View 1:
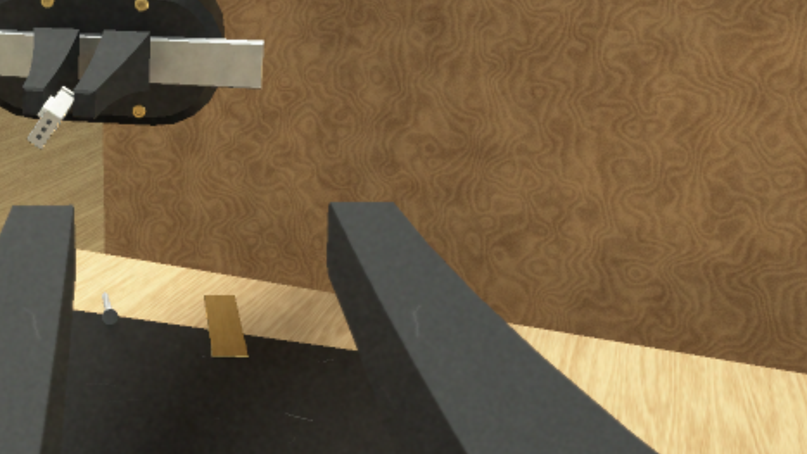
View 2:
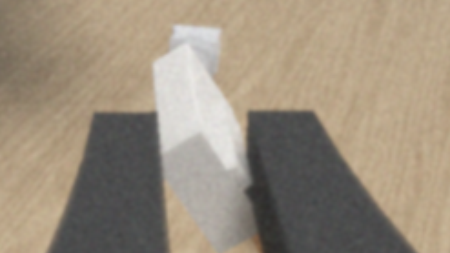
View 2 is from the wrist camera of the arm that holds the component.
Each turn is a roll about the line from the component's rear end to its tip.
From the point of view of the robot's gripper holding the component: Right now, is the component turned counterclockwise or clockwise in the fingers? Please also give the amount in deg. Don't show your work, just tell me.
Counterclockwise, 32 deg
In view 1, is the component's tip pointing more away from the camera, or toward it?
Toward
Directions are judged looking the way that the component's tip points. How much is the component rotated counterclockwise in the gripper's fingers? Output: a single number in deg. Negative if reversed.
32
